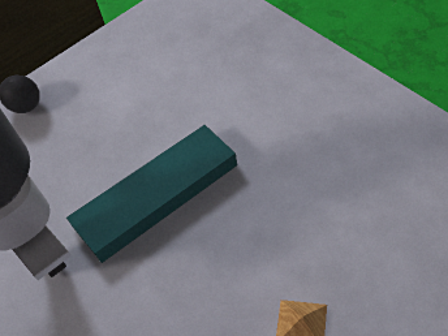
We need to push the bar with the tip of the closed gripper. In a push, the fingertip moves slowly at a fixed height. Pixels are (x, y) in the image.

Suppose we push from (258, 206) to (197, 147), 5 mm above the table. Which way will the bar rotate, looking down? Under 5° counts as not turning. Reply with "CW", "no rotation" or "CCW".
CCW
